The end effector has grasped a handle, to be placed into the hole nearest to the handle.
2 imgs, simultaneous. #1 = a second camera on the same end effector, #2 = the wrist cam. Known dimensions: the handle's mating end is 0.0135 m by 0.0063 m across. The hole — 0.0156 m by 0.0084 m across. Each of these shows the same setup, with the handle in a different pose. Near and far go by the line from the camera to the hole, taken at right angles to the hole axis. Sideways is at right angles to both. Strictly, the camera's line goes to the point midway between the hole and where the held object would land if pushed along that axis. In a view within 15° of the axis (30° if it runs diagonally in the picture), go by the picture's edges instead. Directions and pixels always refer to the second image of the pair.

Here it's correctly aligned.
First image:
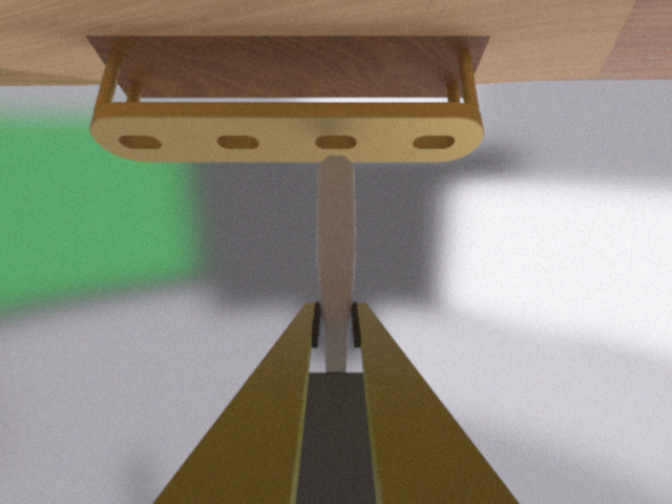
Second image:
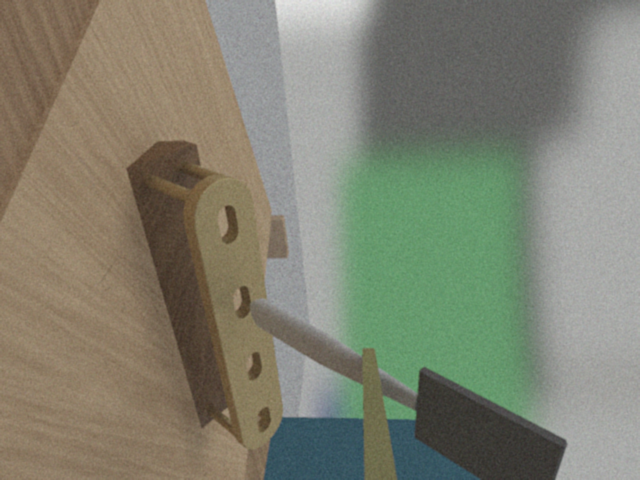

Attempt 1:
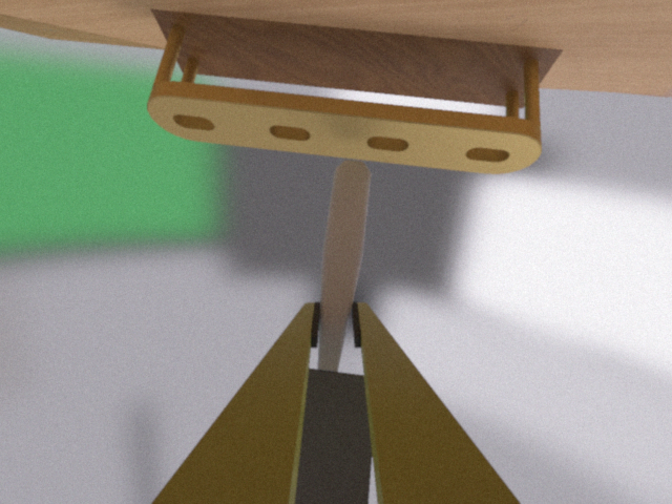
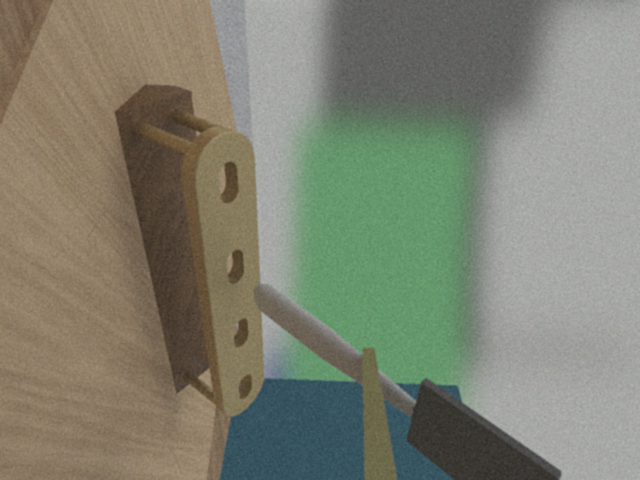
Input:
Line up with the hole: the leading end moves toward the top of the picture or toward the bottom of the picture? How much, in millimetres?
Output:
4.2 mm up

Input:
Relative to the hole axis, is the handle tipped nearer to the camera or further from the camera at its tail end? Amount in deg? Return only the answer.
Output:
4 degrees nearer

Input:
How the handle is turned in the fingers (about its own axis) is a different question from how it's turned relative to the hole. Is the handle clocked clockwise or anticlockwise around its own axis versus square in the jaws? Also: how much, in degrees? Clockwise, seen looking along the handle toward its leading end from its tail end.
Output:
1 degree clockwise

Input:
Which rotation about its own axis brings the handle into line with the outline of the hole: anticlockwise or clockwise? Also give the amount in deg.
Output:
0 degrees

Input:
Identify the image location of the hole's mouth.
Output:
[235, 266]

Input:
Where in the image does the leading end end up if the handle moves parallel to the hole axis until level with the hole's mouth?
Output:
[244, 284]

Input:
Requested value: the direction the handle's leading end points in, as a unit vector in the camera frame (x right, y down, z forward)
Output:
[-0.72, -0.42, 0.55]

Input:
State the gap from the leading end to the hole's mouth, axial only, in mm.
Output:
7.5

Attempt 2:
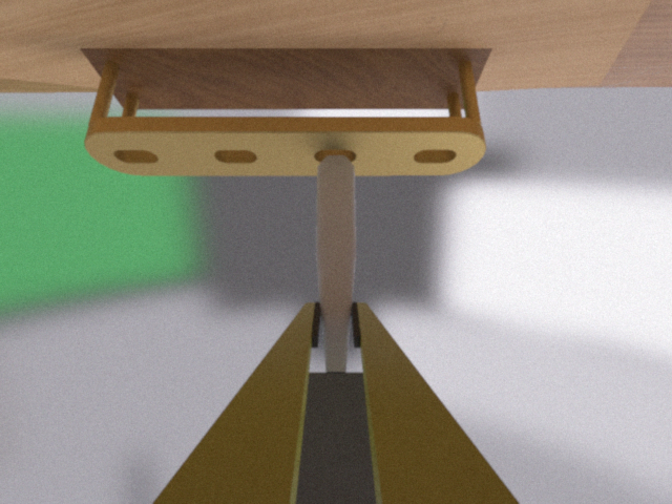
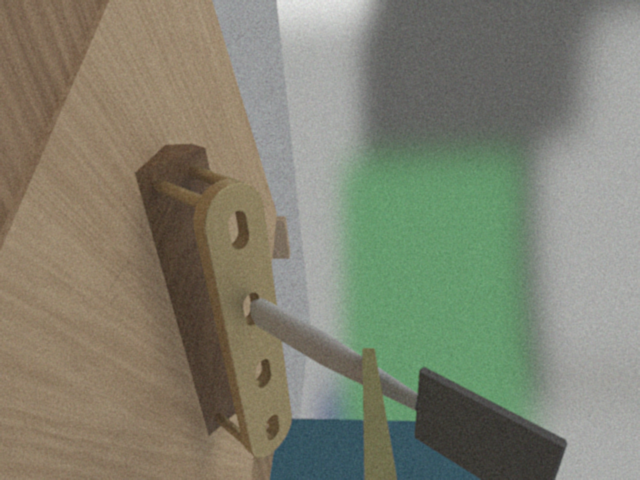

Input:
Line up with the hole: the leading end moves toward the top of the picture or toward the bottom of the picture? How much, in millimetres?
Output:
0.3 mm down

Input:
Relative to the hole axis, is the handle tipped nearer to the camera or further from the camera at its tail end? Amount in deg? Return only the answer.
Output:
0 degrees

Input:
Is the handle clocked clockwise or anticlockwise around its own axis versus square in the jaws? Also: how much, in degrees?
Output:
0 degrees

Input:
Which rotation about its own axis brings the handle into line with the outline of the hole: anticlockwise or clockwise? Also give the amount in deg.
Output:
0 degrees

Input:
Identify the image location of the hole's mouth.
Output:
[252, 309]

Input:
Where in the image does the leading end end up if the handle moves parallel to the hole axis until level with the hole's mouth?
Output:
[252, 308]

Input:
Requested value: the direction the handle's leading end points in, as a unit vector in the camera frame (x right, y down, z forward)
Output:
[-0.75, -0.29, 0.59]

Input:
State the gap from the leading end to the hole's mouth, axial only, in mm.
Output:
0.6
